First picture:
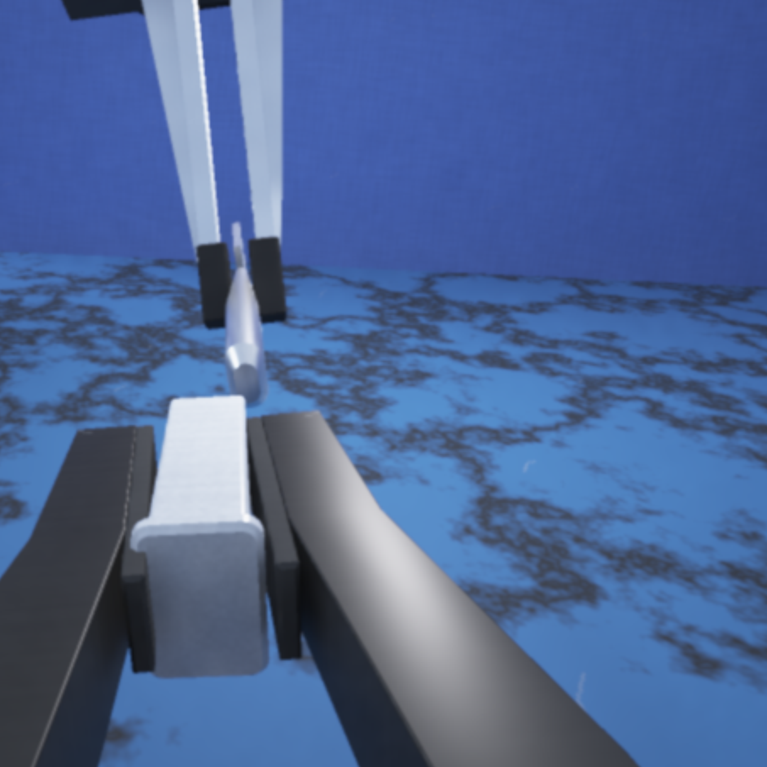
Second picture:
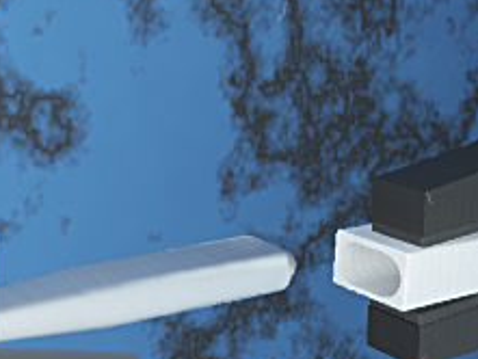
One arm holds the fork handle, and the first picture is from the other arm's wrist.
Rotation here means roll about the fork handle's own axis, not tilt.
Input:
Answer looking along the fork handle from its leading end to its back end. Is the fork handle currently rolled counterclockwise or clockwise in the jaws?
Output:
Counterclockwise
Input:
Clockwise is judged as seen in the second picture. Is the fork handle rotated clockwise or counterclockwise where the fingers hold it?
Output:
Clockwise
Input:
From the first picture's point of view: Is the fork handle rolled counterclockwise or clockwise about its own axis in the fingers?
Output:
Counterclockwise
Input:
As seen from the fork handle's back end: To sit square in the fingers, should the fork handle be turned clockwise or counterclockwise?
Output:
Counterclockwise
